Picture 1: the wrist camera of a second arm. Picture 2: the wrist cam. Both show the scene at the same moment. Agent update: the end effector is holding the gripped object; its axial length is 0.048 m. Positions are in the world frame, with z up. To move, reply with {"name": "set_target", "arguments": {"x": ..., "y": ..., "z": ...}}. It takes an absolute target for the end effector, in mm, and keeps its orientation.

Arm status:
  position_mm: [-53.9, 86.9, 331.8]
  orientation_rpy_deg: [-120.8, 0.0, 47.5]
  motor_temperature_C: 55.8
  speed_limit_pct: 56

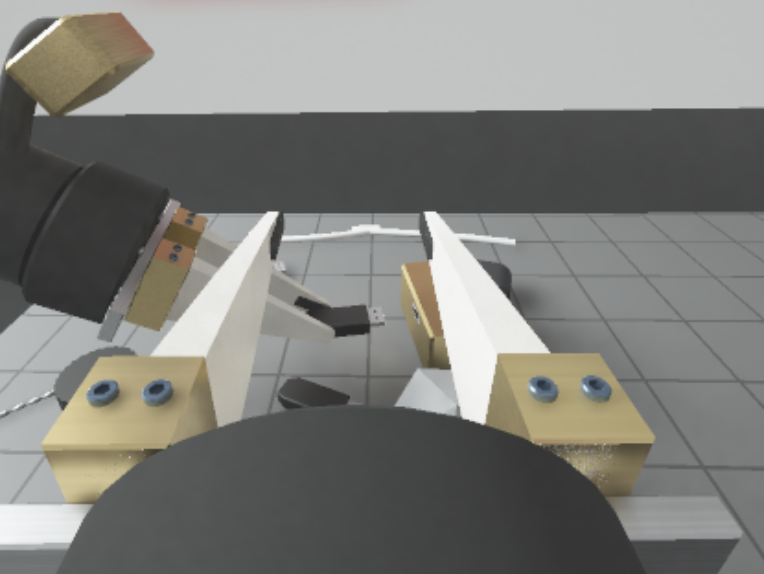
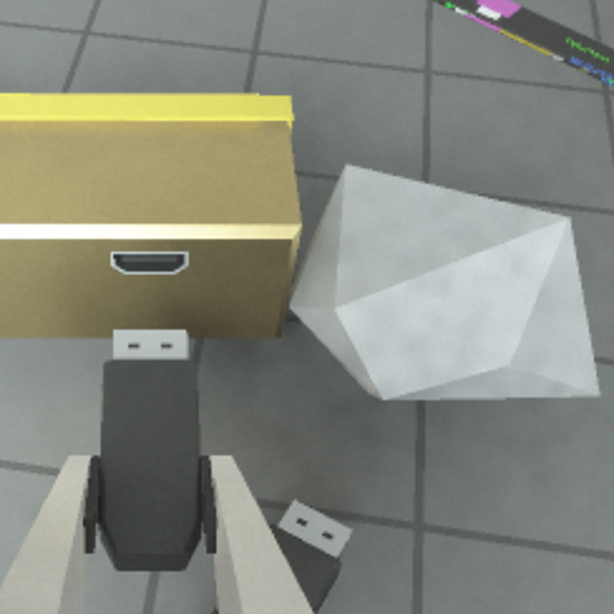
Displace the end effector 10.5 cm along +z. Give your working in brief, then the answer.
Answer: Now at [-53.9, 86.9, 331.8]
Move by [0.0, 0.0, 105.0]
x: -53.9 + 0.0 = -53.9
y: 86.9 + 0.0 = 86.9
z: 331.8 + 105.0 = 436.8
Answer: {"name": "set_target", "arguments": {"x": -53.9, "y": 86.9, "z": 436.8}}
